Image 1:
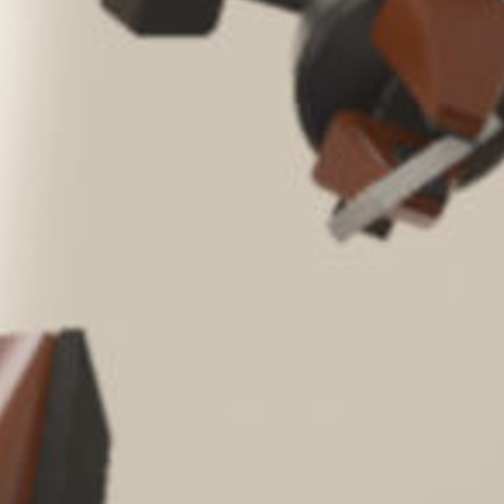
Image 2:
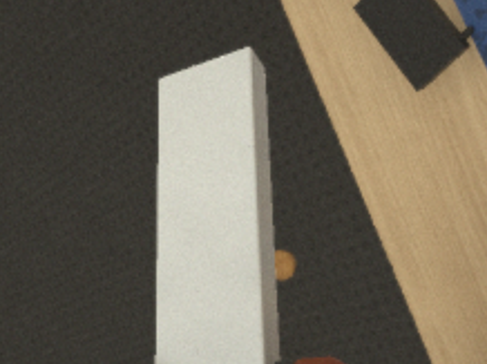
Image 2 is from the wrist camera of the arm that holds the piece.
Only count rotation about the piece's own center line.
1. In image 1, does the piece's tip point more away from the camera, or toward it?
toward

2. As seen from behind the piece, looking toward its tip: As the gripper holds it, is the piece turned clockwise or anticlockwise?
anticlockwise

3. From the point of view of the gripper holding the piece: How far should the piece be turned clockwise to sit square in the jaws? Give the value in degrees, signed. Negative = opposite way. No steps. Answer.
+25

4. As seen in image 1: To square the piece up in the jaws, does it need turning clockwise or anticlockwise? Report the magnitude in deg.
25° anticlockwise
